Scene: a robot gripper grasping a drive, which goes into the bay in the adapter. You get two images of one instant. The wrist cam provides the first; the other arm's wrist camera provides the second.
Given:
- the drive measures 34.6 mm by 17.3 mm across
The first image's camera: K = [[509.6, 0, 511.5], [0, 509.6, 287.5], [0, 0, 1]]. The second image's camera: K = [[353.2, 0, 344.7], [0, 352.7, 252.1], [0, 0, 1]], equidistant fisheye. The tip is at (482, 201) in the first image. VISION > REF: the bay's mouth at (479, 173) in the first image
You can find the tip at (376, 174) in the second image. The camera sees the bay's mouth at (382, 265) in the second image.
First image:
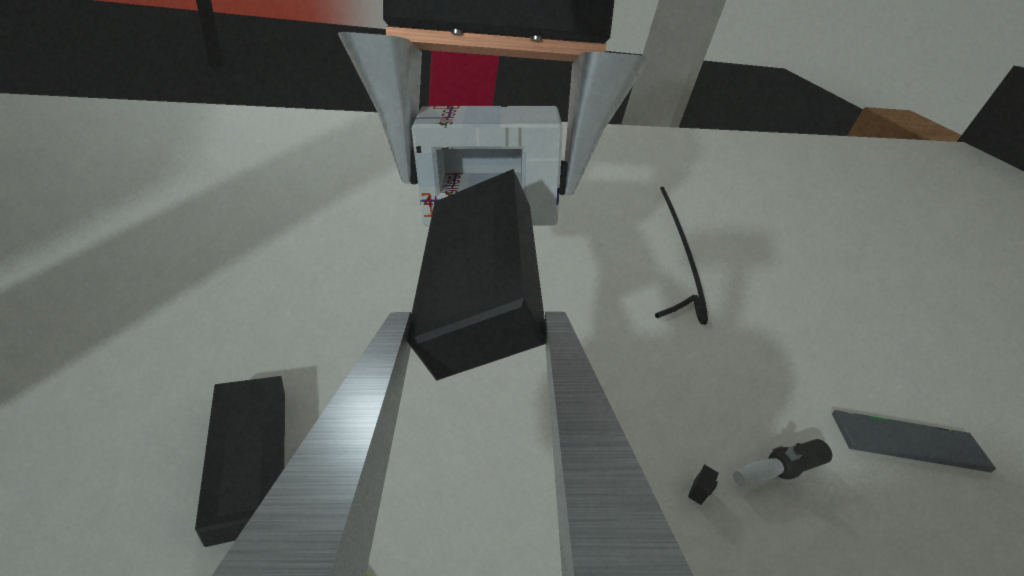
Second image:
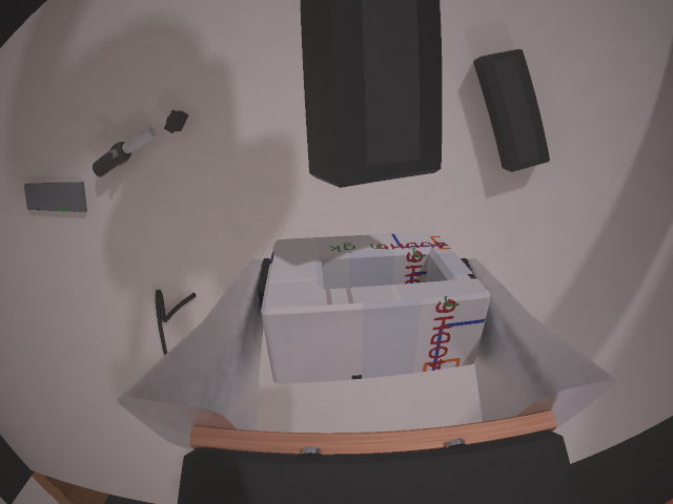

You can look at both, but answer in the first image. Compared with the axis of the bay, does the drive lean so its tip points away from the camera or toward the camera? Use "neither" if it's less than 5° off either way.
neither

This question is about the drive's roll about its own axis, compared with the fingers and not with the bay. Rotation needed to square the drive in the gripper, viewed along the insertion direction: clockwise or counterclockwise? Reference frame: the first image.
Clockwise

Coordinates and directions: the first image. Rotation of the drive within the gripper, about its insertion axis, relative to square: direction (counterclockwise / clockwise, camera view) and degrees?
counterclockwise, 23°

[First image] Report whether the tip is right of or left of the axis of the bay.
Right
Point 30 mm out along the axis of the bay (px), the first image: (476, 202)
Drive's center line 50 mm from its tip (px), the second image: (371, 2)
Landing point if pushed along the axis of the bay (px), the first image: (485, 172)
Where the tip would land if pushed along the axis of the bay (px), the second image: (374, 266)
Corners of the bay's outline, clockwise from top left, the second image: (320, 255), (429, 249), (450, 277), (323, 286)
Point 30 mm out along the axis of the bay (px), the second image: (385, 173)
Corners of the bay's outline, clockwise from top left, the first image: (435, 150), (522, 150), (521, 194), (439, 194)

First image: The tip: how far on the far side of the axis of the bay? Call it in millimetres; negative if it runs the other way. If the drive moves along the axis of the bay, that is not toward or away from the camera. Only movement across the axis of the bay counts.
-0.4

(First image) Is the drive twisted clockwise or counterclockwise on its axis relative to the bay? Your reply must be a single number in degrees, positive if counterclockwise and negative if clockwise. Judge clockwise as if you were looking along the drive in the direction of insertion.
23

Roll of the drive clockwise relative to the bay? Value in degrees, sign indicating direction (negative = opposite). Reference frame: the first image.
-23
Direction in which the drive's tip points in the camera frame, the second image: [0.04, 0.91, 0.42]
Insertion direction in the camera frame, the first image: [0.00, -0.58, 0.81]
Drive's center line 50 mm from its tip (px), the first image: (480, 270)
